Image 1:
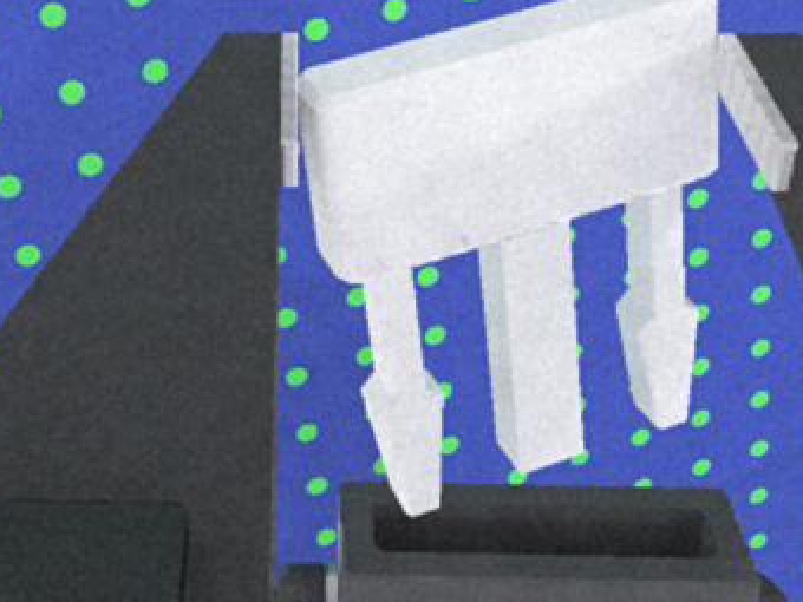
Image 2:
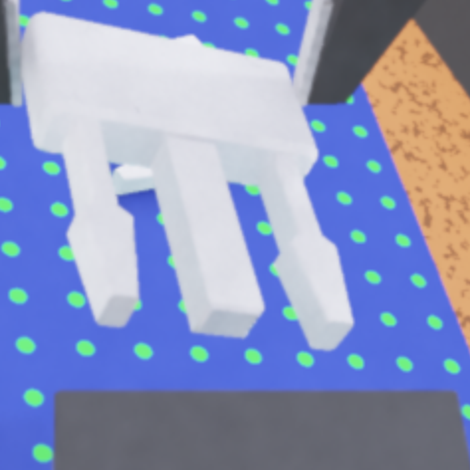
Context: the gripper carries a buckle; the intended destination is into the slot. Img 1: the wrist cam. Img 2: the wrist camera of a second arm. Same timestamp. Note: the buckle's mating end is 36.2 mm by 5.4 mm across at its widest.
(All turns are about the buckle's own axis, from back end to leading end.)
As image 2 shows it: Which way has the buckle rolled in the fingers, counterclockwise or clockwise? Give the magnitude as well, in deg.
19° clockwise

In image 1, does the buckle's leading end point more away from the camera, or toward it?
away

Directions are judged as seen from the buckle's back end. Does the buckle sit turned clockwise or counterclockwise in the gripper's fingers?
counterclockwise

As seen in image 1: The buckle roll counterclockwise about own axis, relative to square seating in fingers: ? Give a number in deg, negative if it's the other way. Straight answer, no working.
+19

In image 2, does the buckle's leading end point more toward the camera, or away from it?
toward
